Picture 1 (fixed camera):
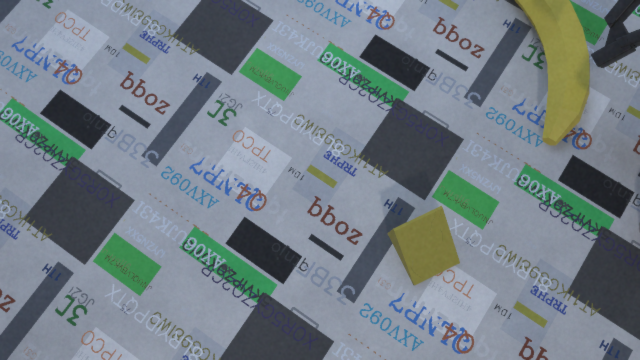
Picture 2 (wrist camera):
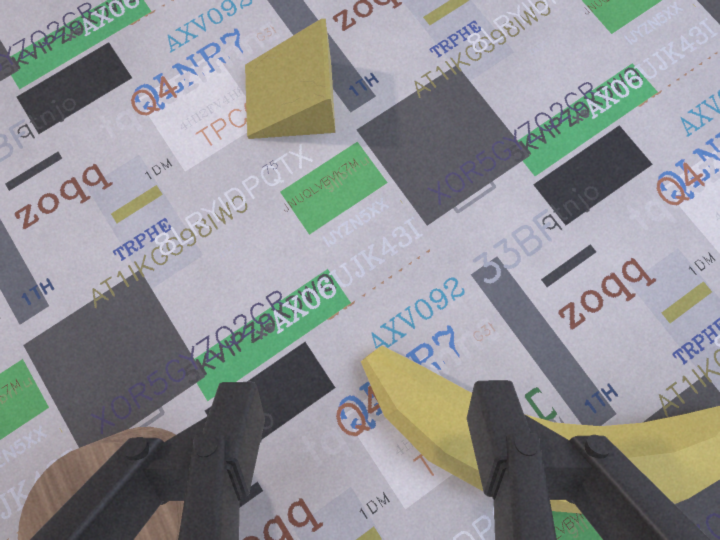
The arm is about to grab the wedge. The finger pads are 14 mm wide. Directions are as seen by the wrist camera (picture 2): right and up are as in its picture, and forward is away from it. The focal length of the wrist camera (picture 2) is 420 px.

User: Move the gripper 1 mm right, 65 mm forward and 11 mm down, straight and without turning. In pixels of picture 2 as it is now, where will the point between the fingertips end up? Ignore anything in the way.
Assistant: (365, 377)

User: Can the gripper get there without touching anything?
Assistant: No

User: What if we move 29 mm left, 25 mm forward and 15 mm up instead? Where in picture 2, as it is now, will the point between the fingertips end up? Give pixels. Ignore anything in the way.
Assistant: (273, 331)

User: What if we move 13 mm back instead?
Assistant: (366, 418)

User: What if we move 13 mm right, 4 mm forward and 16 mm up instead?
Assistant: (414, 335)

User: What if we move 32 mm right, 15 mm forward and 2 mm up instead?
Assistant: (472, 376)
